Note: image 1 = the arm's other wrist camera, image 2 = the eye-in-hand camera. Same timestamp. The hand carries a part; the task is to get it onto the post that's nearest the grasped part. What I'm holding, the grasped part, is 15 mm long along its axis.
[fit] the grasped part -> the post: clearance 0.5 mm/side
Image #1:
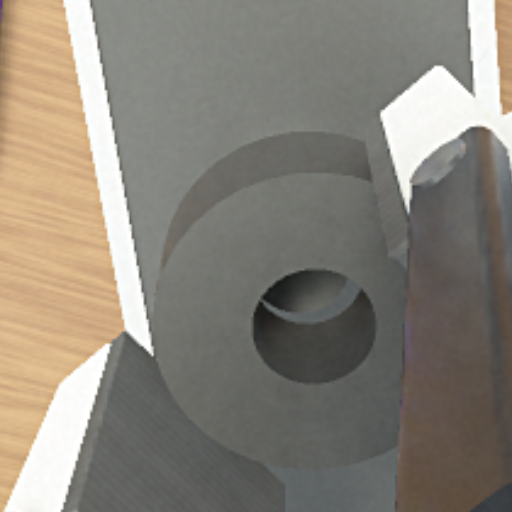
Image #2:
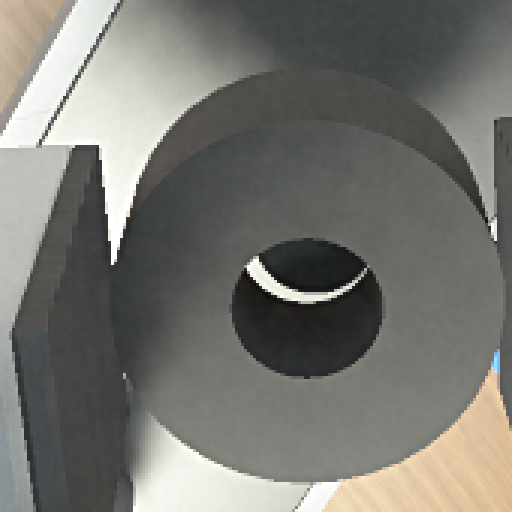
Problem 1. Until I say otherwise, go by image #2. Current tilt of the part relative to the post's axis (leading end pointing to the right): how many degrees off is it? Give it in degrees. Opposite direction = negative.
1

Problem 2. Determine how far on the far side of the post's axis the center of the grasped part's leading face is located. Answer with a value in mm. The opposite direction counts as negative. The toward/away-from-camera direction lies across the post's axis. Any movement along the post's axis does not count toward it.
-0.6

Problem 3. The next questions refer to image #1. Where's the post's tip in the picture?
[298, 266]

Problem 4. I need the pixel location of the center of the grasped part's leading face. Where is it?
[308, 271]

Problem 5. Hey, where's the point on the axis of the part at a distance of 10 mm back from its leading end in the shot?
[312, 307]

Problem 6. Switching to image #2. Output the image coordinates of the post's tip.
[315, 237]

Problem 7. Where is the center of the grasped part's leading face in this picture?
[307, 239]

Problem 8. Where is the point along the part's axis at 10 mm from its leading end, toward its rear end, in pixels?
[307, 284]

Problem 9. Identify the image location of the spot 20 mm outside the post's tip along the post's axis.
[323, 332]

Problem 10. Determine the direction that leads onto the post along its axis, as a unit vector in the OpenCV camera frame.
[-0.04, -0.35, 0.94]

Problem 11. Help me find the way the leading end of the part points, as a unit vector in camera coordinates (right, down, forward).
[-0.02, -0.35, 0.94]

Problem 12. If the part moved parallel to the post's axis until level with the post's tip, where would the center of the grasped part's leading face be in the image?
[306, 231]

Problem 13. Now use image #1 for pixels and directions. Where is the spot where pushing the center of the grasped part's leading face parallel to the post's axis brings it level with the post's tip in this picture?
[307, 265]
